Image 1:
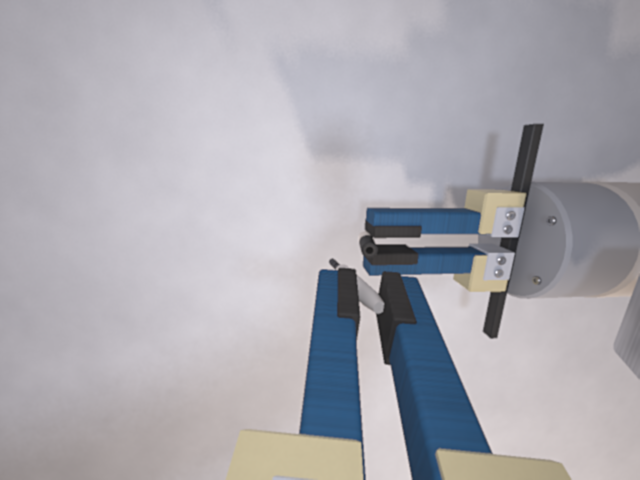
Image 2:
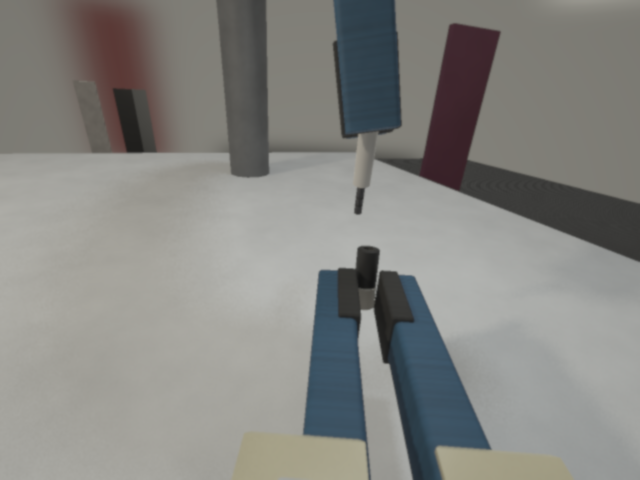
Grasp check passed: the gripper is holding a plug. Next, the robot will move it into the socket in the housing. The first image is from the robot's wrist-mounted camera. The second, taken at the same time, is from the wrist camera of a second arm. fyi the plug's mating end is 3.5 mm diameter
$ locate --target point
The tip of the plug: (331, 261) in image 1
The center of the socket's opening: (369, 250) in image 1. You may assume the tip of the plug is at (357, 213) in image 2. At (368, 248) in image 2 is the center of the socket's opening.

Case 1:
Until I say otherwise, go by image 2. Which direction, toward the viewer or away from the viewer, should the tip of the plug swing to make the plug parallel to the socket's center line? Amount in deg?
20° toward
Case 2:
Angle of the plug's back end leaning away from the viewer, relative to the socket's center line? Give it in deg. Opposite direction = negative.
-20
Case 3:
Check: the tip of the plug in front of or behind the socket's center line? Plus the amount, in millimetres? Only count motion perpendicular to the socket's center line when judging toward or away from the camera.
19.0 mm behind
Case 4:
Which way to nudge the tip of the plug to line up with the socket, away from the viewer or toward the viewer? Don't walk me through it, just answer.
Toward
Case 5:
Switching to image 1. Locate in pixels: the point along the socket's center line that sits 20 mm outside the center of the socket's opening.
(374, 263)
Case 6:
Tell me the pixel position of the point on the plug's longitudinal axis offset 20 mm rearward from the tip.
(347, 276)
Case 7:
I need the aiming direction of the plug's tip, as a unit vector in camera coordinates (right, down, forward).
[-0.31, -0.27, 0.91]
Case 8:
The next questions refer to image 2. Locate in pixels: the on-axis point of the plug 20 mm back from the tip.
(363, 170)
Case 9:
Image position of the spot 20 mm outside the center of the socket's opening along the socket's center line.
(374, 195)
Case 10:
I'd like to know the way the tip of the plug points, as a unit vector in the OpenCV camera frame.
[-0.04, 0.80, 0.60]
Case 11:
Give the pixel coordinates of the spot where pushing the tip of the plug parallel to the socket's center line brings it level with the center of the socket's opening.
(355, 234)
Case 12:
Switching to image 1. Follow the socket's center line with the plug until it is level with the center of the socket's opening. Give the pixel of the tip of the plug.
(331, 255)
